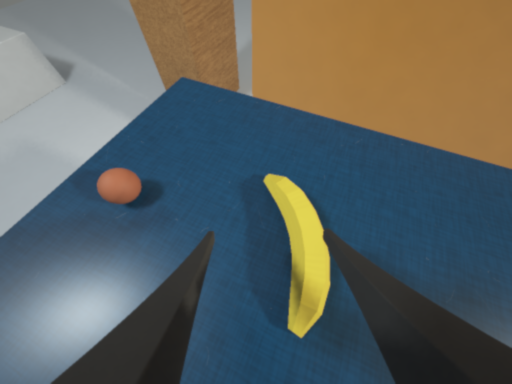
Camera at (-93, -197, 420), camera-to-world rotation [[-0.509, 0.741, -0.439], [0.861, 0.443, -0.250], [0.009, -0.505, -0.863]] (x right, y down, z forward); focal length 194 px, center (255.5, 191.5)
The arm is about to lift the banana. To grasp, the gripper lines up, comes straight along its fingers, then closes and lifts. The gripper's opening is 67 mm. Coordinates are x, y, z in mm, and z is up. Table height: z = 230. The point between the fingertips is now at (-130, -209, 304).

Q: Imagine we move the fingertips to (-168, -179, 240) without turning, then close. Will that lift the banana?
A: Yes

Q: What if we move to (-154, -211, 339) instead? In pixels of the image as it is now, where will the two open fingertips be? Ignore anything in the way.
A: (227, 172) and (356, 170)

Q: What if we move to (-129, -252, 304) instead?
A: (161, 204) and (261, 202)

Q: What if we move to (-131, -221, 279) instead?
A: (208, 236) and (298, 235)

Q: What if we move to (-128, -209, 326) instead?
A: (204, 224) and (335, 221)

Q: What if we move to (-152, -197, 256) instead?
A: (250, 238) and (328, 236)

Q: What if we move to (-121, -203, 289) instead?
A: (218, 258) and (320, 256)
